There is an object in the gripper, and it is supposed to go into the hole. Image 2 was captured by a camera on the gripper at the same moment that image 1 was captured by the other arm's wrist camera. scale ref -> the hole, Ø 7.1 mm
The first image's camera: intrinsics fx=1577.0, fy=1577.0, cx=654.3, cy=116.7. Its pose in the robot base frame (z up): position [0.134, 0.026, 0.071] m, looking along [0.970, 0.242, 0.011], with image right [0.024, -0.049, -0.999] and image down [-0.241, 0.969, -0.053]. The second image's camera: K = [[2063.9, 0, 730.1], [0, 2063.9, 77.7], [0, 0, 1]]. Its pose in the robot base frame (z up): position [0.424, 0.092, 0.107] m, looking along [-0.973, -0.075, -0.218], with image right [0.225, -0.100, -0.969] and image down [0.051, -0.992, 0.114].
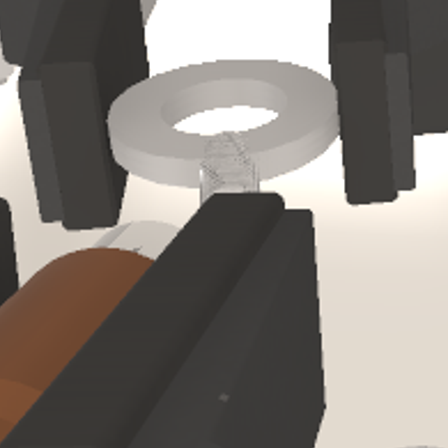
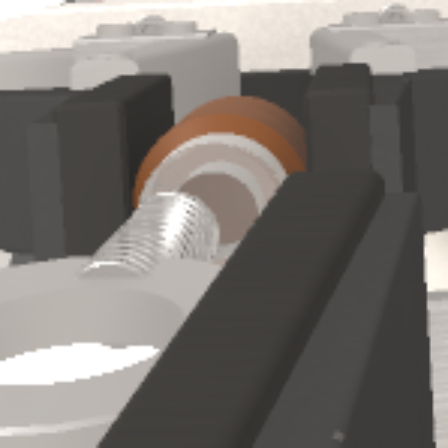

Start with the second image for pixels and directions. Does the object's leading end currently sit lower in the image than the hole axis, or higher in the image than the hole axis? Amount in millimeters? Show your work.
Leading end at (177, 231), hole at (213, 216)
Gap along the axis ≈ 27.6 mm
Pushed straight in, it lands at (208, 186)
Its miss has a component of 29.9 px toward the top of the picture
Scale that way ≈ 12.51 px/mm
Offset = 29.9 / 12.51 = 2.4 mm
So: 2.4 mm higher
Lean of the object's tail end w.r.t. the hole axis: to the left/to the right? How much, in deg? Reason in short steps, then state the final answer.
Leading end at (177, 231)
20 mm back along its center line: (69, 356)
If it were straight, that would be at (146, 277)
The difference has a component of 80.6 px to the left
At about 18.21 px/mm, that's 80.6 / 18.21 = 4.4 mm
Its tail end leans asin(4.4 / 20) = 13° that way, so its leading end points to the right
So: 13 degrees left
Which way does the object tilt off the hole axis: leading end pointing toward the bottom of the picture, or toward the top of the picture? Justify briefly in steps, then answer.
Leading end at (177, 231)
20 mm back along its center line: (69, 356)
If it were straight, that would be at (146, 277)
The difference has a component of 80.2 px toward the bottom of the picture
At about 17.41 px/mm, that's 80.2 / 17.41 = 4.6 mm
Its tail end leans asin(4.6 / 20) = 13° that way, so its leading end points toward the top of the picture
So: up
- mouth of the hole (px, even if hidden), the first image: (153, 286)
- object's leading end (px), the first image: (231, 213)
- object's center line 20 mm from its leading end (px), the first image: (226, 123)
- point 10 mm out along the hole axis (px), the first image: (185, 247)
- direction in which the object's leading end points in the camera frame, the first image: [0.26, 0.44, -0.86]
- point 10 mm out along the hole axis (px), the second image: (203, 232)
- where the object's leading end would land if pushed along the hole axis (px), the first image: (153, 314)
